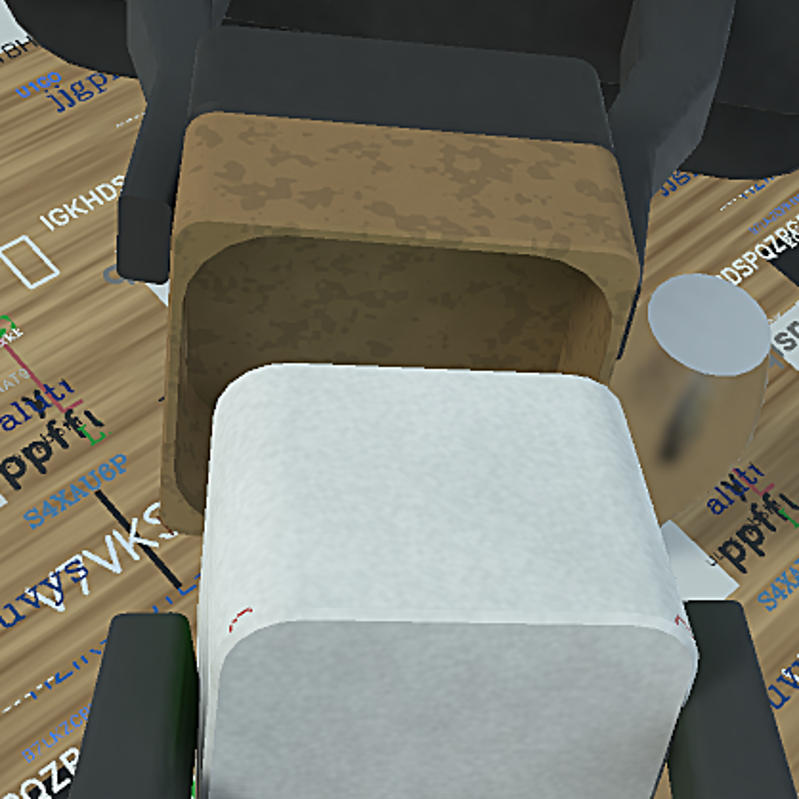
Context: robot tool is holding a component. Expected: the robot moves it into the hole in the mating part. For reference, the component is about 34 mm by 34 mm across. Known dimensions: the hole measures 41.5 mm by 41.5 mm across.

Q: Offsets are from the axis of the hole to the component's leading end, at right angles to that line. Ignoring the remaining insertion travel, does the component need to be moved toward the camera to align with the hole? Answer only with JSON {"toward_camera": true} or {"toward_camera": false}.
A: {"toward_camera": false}

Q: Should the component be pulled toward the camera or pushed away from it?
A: pushed

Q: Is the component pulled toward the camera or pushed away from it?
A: pulled

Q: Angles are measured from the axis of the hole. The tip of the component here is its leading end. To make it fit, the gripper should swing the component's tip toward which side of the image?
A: Right

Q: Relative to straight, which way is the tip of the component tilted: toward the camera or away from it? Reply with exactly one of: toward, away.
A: away

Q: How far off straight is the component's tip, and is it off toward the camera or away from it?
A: 4°, away from the camera

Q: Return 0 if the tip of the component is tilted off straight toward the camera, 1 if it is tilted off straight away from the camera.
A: 1

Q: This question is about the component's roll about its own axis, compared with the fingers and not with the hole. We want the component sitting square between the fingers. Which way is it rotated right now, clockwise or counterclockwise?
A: Right now it's rotated clockwise, by 9°.

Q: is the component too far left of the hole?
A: no
